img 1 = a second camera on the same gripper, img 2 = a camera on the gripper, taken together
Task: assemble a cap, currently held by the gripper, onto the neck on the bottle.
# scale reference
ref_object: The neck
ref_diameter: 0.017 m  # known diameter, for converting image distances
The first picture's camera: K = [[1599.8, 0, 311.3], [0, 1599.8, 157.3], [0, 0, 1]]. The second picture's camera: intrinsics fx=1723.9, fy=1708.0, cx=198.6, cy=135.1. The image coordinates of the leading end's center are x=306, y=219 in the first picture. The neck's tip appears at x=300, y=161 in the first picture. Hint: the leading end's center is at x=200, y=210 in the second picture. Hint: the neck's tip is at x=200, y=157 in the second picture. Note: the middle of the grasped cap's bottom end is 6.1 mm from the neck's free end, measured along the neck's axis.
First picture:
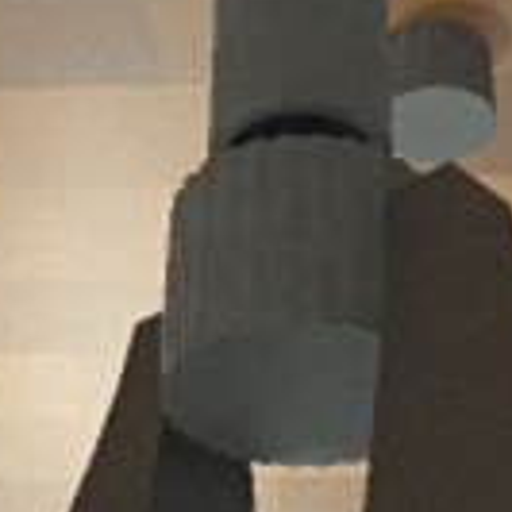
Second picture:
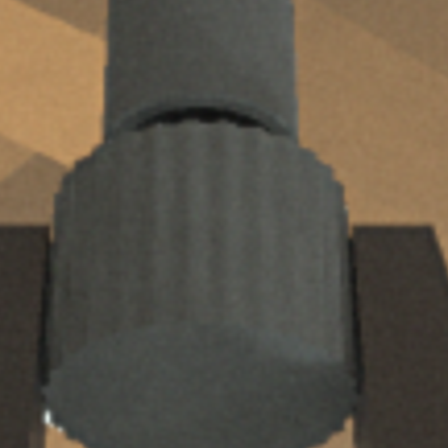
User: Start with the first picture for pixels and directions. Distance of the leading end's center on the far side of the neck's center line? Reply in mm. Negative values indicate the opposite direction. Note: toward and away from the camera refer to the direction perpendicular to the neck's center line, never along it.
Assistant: 0.6
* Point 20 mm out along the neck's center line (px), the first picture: x=299, y=351
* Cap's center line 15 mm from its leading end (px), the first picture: x=306, y=366
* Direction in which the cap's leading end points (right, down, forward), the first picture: [0.00, -0.79, 0.61]
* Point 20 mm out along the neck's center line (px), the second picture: x=200, y=359
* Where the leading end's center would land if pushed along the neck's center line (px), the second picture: x=200, y=151
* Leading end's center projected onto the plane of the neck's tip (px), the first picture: x=307, y=164
